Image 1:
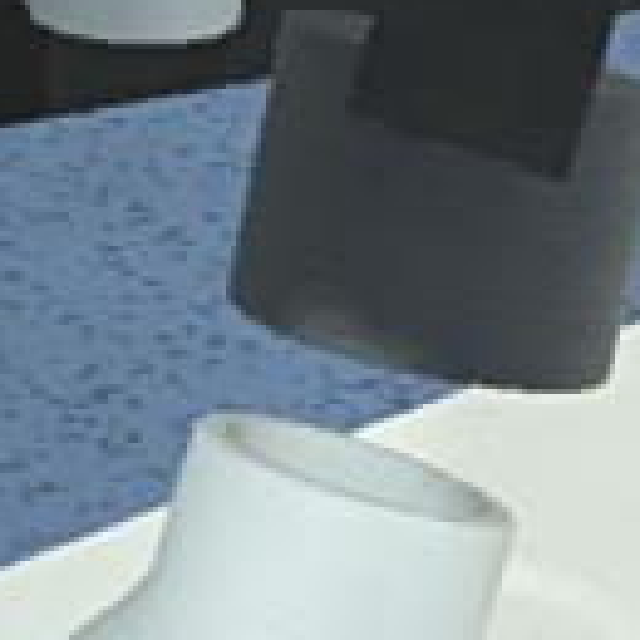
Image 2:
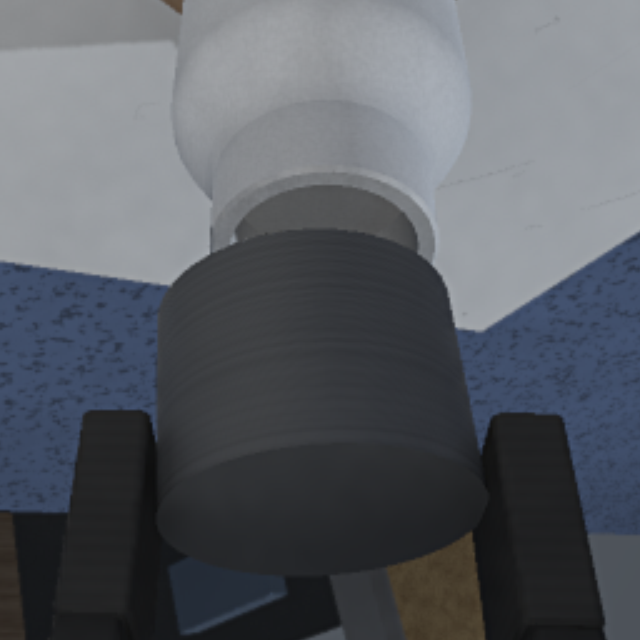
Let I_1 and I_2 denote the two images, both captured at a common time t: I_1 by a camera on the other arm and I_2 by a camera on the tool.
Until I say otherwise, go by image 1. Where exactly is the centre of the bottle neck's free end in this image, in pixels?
(358, 467)

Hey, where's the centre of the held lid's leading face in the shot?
(417, 334)

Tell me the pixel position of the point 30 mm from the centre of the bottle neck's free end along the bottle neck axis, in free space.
(447, 178)

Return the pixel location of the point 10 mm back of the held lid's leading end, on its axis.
(438, 237)

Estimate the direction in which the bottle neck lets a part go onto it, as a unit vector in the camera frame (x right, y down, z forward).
[-0.30, 0.95, -0.02]

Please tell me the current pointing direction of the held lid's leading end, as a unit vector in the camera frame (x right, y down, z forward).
[-0.21, 0.98, 0.04]

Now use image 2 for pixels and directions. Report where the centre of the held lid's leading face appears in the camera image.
(301, 319)

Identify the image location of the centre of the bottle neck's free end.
(323, 253)

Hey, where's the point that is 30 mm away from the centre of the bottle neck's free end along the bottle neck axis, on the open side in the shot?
(328, 426)

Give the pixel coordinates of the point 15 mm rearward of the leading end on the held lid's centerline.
(310, 416)

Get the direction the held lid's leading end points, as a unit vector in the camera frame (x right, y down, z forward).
[-0.02, -0.82, 0.57]

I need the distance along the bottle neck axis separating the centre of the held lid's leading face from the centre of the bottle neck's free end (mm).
13.9

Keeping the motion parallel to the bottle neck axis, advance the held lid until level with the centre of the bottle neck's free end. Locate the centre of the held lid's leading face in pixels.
(300, 245)

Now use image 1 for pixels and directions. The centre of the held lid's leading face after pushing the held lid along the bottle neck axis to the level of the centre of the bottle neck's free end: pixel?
(376, 467)

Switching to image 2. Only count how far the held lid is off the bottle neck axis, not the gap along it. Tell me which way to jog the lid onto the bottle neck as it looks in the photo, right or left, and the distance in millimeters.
Right, 3.2 millimeters

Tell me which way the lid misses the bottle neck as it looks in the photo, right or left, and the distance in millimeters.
Left, 3.2 millimeters

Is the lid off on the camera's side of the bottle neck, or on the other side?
the camera's side

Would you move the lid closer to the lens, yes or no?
No

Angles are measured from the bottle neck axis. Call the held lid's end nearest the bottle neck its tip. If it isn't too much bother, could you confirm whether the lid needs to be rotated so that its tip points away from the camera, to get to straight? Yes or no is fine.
Yes
